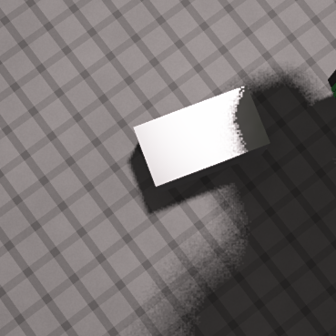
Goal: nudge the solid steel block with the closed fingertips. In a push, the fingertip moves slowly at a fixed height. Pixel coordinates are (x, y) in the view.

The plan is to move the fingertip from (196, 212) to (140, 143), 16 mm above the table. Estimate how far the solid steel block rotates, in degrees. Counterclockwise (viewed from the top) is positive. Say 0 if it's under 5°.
-46
